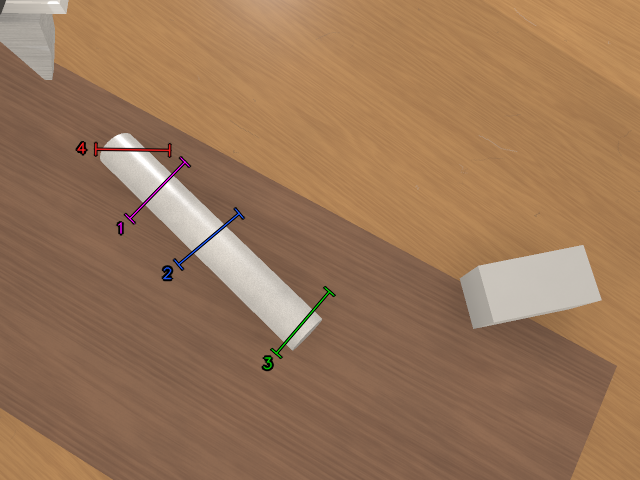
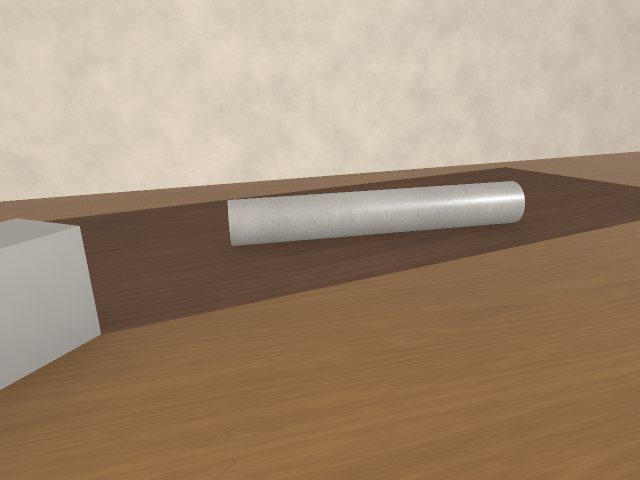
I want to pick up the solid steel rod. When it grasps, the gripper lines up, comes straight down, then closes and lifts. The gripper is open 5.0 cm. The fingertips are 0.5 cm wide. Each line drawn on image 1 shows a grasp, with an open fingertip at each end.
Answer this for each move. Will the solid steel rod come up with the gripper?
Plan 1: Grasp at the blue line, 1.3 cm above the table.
Yes.
